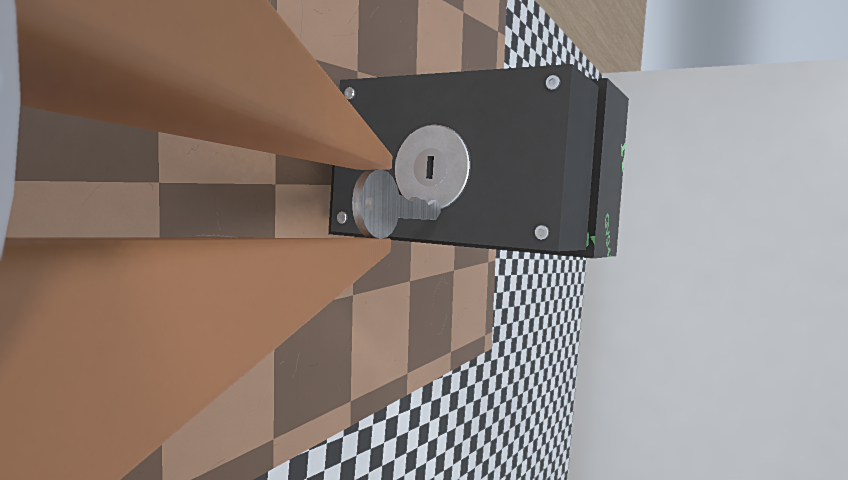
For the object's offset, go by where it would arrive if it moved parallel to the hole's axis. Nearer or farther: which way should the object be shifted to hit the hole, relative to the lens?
Farther
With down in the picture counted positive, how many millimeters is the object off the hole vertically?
13.7 mm
